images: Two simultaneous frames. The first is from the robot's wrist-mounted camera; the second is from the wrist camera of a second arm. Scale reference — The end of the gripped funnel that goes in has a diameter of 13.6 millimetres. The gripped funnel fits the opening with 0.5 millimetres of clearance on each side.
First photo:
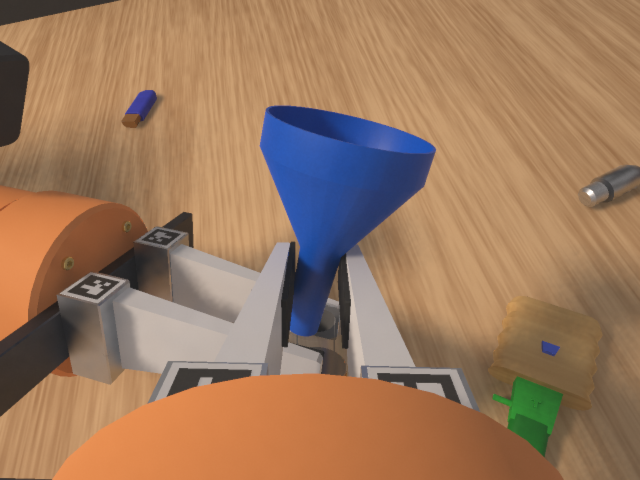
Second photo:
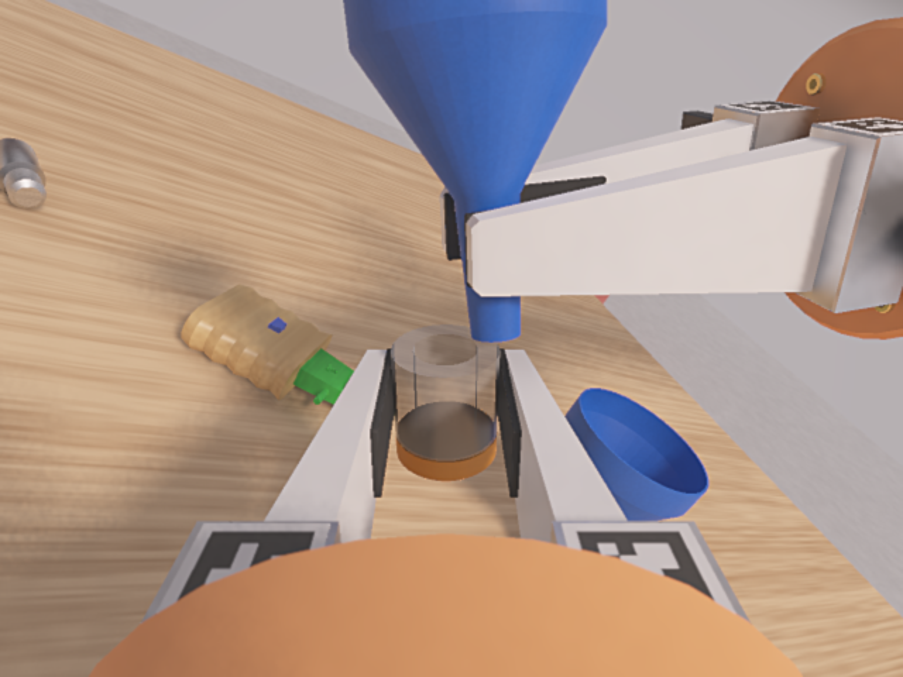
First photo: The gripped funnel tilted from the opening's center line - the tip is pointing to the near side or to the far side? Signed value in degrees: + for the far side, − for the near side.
-1
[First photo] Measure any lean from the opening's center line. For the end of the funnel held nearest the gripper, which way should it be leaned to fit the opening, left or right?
left
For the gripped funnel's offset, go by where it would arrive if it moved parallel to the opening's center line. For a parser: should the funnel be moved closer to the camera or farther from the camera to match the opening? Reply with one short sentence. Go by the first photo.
It should be moved farther from the camera.
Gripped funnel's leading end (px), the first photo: [302, 326]
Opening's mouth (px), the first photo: [316, 319]
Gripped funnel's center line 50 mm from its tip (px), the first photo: [335, 190]
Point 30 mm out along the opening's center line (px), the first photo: [316, 247]
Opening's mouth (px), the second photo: [445, 349]
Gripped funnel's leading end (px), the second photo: [495, 334]
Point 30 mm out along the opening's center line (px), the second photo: [444, 220]
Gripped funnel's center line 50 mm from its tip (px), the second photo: [479, 92]
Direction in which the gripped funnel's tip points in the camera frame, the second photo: [0.09, 0.96, 0.28]
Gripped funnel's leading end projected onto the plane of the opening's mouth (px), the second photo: [495, 352]
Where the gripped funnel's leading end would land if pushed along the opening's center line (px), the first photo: [302, 337]
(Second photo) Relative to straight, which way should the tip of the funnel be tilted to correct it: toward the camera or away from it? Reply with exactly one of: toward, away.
away
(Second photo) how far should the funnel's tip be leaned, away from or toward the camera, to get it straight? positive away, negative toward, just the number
+11°
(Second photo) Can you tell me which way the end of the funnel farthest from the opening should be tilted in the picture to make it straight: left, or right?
Right
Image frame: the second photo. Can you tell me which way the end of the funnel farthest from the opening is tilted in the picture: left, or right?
Left
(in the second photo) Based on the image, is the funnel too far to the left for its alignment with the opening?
No
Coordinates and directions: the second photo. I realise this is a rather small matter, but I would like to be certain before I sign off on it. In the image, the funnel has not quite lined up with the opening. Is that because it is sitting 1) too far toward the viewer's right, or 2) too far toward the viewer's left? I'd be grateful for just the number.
1
